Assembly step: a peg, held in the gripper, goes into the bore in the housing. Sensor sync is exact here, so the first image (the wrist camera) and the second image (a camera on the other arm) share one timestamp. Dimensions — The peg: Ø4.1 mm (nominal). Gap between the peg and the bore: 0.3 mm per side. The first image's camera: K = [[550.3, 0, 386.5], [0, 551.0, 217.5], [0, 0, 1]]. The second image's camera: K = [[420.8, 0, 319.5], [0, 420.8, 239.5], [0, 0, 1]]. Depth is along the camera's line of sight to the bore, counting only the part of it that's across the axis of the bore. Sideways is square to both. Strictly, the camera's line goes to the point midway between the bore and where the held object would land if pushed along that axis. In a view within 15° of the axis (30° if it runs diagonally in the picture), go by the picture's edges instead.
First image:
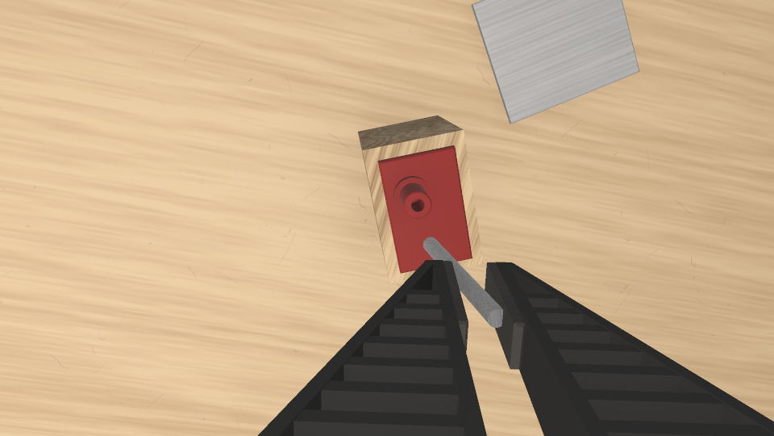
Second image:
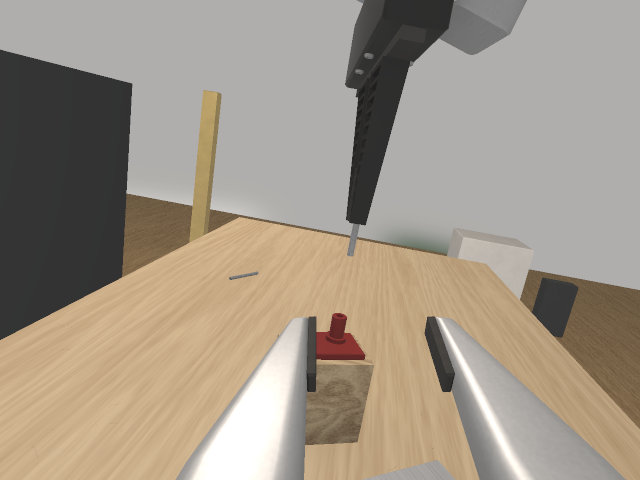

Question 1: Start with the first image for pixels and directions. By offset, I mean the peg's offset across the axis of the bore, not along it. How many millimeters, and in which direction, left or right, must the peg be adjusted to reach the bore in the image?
2.1 mm, right
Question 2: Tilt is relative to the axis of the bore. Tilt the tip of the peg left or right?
Right
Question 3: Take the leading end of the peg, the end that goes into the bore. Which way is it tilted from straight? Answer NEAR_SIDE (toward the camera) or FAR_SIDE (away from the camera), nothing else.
NEAR_SIDE
